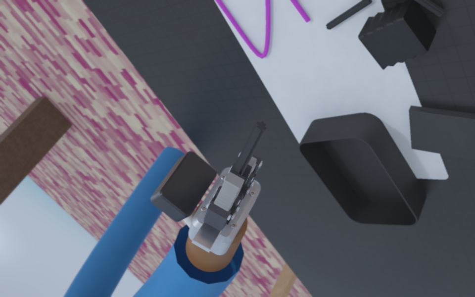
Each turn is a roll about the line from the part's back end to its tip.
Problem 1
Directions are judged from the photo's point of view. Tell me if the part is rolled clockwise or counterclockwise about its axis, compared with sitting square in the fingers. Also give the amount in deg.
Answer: clockwise, 9.9 deg
